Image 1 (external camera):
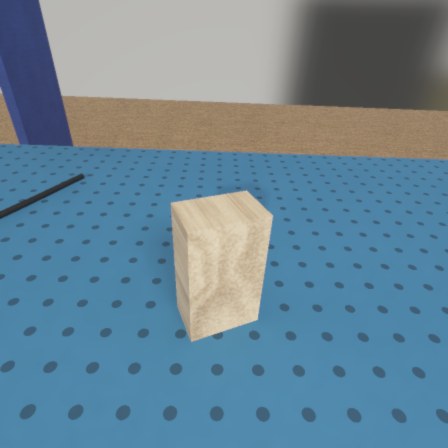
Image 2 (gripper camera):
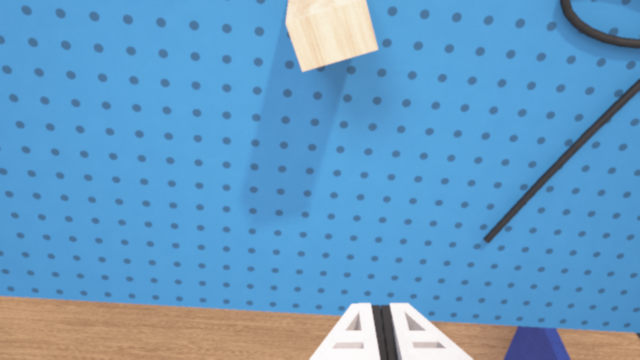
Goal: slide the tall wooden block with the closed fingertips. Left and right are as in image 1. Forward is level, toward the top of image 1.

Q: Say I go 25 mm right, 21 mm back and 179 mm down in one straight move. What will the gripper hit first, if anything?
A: The tall wooden block
